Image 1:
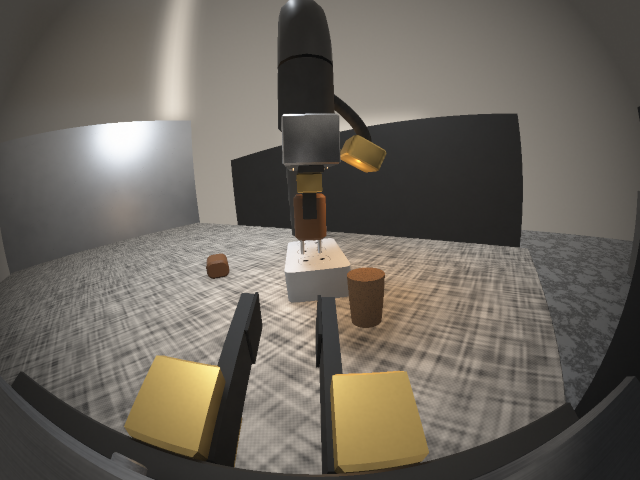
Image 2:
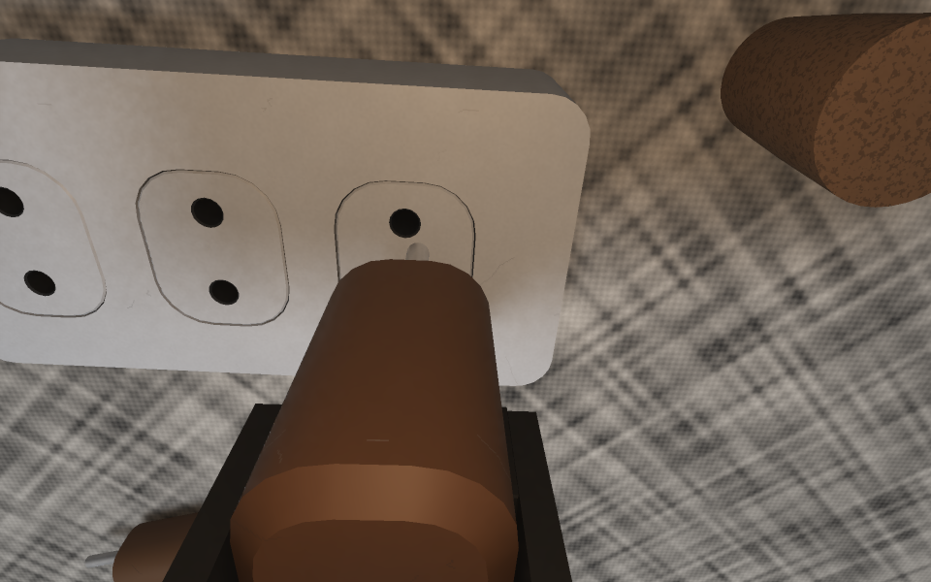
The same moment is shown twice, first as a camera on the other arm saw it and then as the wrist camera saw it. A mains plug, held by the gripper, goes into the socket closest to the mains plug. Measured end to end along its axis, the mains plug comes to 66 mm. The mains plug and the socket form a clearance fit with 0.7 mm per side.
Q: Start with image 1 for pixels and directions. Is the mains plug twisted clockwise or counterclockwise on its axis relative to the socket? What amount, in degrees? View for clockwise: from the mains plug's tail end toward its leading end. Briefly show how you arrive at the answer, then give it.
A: Across its leading end, its midline runs from (300, 254) to (321, 253)
Matched to the socket, that would run from (300, 254) to (321, 253)
So it's rolled about 0°
=> 0°
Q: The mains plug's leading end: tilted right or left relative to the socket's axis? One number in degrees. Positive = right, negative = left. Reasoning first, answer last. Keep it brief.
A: Leading end at (311, 253)
30 mm back along its center line: (310, 227)
If it were straight, that would be at (308, 227)
The difference has a component of 1.5 px right
At about 0.92 px/mm, that's 1.5 / 0.92 = 1.6 mm
Its tail end leans asin(1.6 / 30) = 3° that way, so its leading end points left
=> -3
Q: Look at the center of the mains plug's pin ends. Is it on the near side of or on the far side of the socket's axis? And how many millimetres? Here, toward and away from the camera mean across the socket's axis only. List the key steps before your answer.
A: Image 1: leading end at (311, 253), socket at (314, 259)
Image 2: leading end at (417, 294), socket at (405, 264)
Let g be the gap along the axis, d the offset away from image 1's camera, and s the offset to the right in image 1
s ≈ -2.4 mm
In image 1 it looks 7.1 mm out along the axis: 0.95 g + 0.3 d = 7.1
In image 2 it looks 3.9 mm across the axis (right is positive): -0.99 d - 0.17 s = 3.9
Solving: g = 8.6 mm, d = -3.5 mm
=> near side, 3.5 mm
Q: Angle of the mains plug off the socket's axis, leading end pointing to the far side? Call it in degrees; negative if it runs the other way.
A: 1
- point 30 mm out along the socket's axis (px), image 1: (311, 234)
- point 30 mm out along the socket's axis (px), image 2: (385, 346)
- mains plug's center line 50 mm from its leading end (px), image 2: (391, 489)
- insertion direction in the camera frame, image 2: [0.01, -0.50, 0.86]
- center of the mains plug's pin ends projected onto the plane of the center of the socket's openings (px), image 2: (420, 275)
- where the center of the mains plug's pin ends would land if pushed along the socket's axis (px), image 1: (312, 260)
